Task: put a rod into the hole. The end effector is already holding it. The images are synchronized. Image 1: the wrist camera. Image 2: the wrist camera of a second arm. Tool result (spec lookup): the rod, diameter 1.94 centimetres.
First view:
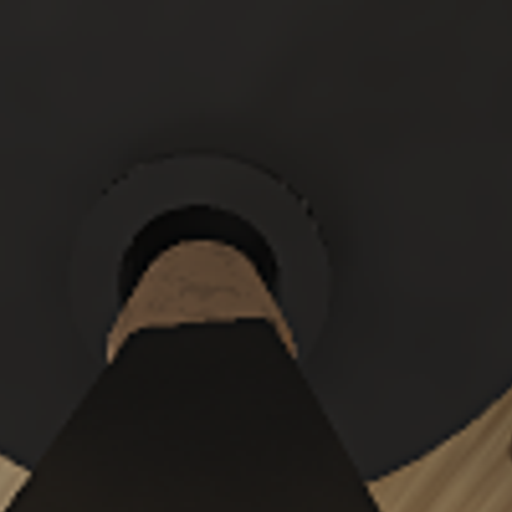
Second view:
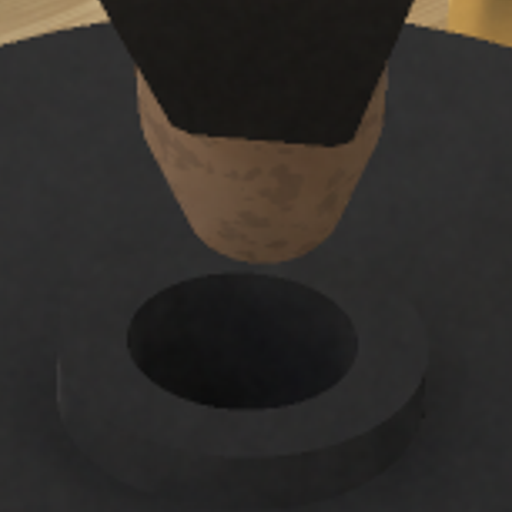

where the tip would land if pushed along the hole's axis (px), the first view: (206, 265)
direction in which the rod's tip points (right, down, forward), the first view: [0.00, -0.50, 0.86]
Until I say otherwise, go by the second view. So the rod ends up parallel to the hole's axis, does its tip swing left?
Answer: yes
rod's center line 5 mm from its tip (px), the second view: (262, 160)
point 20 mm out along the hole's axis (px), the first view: (190, 330)
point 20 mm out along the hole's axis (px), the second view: (248, 138)
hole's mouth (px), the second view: (243, 338)
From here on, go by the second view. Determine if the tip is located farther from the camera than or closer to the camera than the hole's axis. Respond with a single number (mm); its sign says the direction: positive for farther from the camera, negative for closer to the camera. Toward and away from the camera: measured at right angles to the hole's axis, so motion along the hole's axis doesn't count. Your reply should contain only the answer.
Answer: 2.3
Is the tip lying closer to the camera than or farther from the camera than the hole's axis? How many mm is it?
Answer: farther, 2.3 mm
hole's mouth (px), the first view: (198, 285)
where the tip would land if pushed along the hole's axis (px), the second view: (258, 323)
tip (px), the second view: (263, 197)
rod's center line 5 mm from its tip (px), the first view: (201, 317)
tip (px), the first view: (201, 291)
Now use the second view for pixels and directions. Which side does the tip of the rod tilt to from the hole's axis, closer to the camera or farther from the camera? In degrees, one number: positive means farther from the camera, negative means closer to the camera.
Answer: 20.1
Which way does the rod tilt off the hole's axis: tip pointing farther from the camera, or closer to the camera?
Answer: farther
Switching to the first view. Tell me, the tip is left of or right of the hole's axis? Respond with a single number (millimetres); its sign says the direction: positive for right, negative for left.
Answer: 0.9
